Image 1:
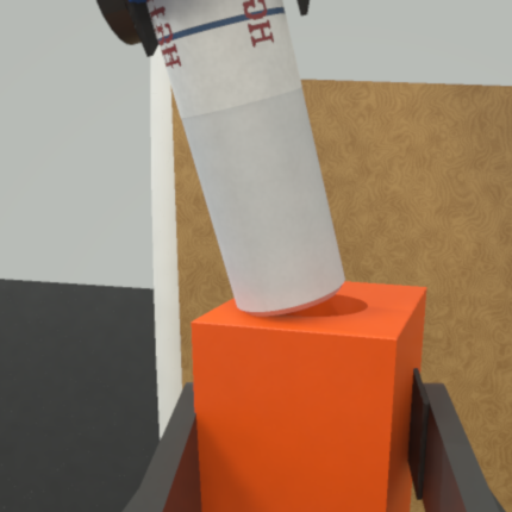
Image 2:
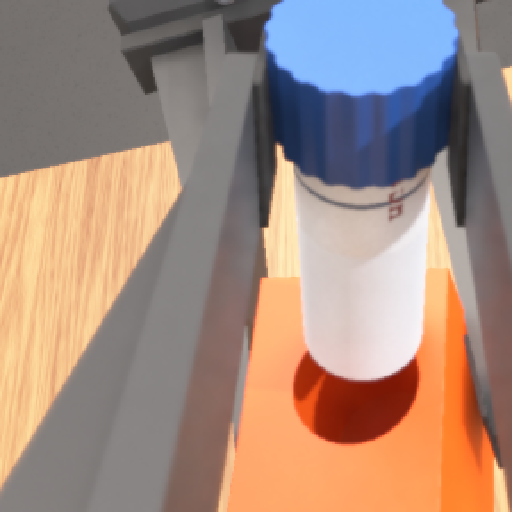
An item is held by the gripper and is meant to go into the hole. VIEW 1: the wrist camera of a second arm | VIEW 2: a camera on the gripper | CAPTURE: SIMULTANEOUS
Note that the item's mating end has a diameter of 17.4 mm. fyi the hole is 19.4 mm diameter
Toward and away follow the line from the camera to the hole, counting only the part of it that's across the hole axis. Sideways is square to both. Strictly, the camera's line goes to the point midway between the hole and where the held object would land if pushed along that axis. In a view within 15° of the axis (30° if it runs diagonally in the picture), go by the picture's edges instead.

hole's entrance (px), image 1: [309, 303]
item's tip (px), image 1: [292, 296]
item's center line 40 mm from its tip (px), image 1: [218, 12]
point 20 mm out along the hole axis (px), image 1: [312, 176]
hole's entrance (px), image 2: [355, 381]
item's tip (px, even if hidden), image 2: [362, 333]
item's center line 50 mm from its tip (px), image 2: [361, 85]
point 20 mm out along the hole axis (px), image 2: [318, 318]
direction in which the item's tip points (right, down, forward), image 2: [0.00, 0.71, 0.70]
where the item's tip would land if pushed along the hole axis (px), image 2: [366, 340]
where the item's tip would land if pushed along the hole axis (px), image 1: [292, 311]

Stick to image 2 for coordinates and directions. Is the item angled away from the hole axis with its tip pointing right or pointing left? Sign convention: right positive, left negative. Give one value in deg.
-15.7

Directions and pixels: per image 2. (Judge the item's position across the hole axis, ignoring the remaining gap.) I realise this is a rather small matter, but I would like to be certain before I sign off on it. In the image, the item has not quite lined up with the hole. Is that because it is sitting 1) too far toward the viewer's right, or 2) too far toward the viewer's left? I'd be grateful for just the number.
1

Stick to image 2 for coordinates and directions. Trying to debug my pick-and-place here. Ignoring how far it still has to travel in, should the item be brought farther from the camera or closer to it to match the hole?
Closer

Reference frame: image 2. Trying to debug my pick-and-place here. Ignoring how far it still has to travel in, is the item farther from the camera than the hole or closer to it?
Farther
